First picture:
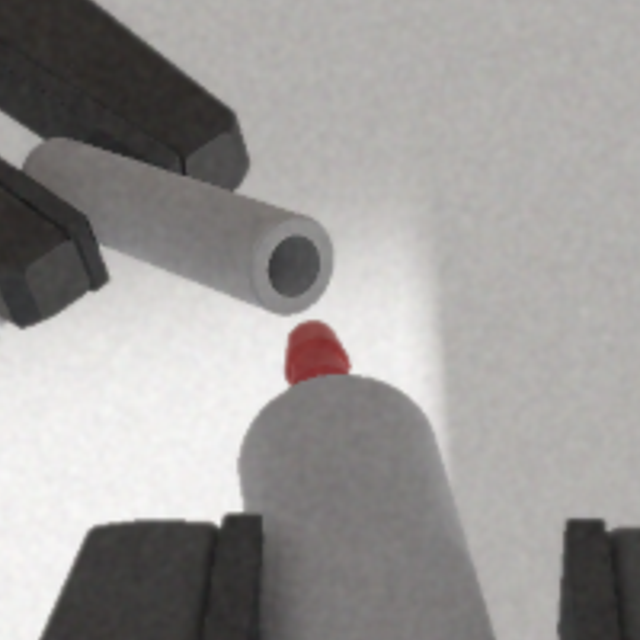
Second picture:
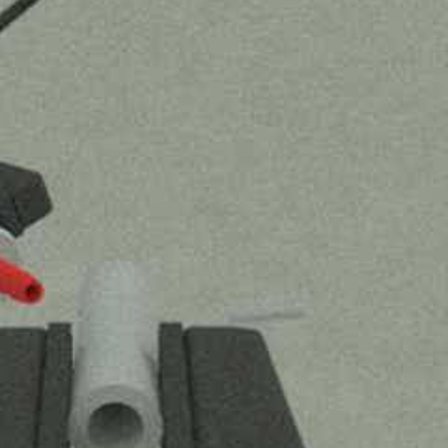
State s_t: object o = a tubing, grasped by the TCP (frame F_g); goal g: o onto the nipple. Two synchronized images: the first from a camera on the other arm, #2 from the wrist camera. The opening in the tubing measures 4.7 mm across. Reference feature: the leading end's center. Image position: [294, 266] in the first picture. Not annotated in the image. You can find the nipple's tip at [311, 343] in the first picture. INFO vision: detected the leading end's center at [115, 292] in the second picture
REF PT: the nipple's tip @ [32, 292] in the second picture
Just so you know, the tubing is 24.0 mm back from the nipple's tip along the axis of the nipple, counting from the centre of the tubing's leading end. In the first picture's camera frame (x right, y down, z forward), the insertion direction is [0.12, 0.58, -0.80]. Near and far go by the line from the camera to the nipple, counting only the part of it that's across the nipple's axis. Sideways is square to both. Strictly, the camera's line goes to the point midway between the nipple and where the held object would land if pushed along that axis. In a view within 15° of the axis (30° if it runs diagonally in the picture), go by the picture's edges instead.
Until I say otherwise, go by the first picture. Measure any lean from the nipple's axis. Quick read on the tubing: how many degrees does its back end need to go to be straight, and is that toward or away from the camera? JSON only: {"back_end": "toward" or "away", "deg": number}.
{"back_end": "toward", "deg": 5.8}

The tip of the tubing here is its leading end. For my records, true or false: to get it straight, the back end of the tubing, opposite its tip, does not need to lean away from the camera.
True

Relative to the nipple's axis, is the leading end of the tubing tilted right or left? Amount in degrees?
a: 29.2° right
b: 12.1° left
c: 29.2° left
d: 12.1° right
a

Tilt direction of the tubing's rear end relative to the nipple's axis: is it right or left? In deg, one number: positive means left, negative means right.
29.2

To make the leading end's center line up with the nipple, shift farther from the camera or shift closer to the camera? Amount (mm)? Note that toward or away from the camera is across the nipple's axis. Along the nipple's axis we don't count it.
6 mm closer
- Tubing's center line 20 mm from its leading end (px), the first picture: [162, 219]
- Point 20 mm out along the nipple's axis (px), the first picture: [283, 213]
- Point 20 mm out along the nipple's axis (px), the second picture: [107, 333]
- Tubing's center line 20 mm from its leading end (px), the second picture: [115, 351]
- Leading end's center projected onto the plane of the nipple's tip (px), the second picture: [22, 247]
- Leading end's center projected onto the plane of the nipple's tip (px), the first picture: [328, 426]

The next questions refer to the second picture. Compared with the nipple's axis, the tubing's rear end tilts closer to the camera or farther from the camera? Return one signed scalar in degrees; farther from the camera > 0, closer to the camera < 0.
-25.7

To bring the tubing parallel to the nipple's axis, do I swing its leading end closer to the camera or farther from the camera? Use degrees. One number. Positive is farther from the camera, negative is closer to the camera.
-25.7
